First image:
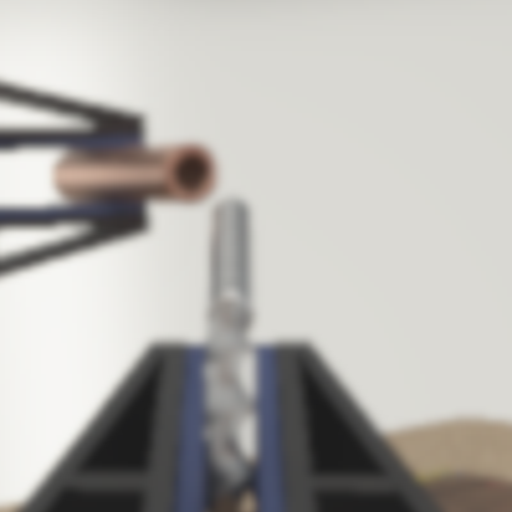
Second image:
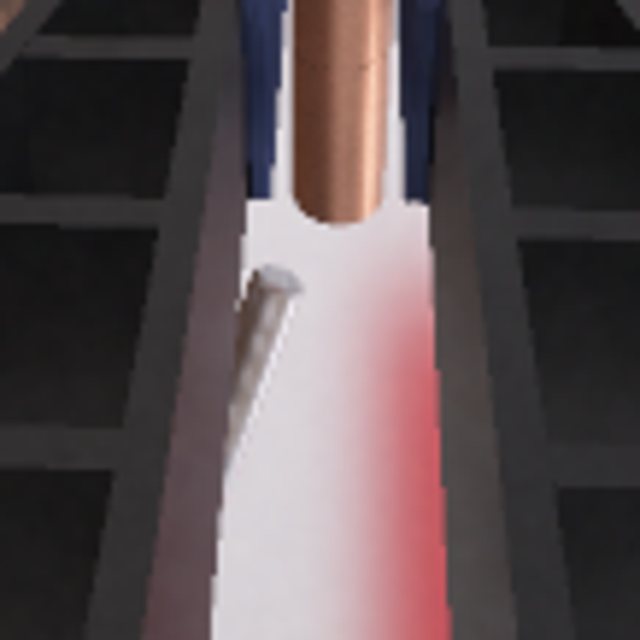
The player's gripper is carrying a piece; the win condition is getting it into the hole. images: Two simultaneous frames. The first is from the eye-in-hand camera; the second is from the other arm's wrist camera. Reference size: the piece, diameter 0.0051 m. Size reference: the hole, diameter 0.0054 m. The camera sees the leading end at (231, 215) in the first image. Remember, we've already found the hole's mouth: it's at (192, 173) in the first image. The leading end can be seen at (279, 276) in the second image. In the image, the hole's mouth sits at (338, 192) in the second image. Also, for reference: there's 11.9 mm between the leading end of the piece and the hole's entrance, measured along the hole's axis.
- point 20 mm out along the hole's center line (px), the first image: (260, 171)
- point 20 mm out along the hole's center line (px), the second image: (335, 331)
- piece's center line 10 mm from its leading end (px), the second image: (245, 369)
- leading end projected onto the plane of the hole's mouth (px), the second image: (277, 190)
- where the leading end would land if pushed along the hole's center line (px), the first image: (193, 213)
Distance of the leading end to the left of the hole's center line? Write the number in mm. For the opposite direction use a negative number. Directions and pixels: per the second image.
5.3
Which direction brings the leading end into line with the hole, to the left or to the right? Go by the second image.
right
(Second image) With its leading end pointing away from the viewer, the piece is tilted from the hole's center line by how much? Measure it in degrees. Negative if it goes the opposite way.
26
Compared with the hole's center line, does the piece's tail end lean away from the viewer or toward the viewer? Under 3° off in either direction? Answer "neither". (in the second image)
toward
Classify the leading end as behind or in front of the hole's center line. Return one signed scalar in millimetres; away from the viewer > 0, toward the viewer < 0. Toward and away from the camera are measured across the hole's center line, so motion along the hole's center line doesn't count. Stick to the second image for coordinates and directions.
0.1
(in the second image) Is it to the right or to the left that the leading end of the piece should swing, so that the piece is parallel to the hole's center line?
left
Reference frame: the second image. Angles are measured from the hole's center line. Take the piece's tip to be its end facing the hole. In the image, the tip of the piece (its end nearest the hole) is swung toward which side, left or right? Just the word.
right
